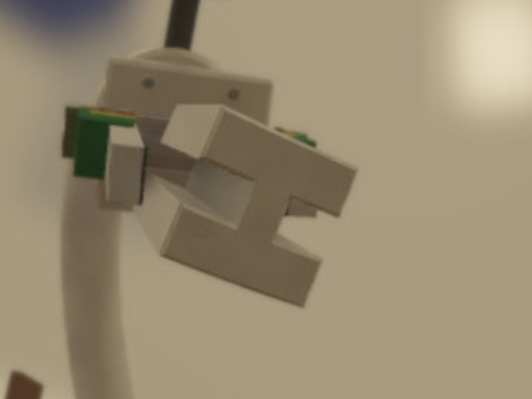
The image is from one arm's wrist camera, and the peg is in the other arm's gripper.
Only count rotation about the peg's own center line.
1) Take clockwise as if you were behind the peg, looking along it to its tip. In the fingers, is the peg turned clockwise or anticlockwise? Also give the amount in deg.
19° anticlockwise
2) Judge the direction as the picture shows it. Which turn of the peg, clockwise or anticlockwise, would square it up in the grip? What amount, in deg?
19° anticlockwise
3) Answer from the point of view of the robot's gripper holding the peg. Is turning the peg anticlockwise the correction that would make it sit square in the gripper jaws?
No
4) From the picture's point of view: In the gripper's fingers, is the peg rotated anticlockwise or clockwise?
Clockwise
